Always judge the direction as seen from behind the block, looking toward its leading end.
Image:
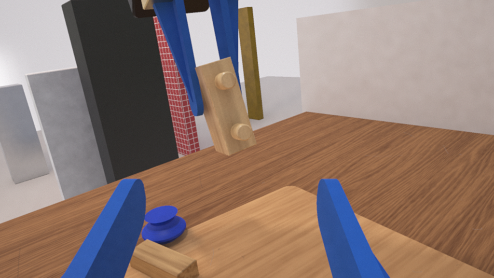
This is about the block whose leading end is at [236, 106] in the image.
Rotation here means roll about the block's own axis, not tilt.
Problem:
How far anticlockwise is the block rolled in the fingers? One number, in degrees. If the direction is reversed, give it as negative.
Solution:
-7
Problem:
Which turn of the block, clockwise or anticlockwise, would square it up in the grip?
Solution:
Anticlockwise
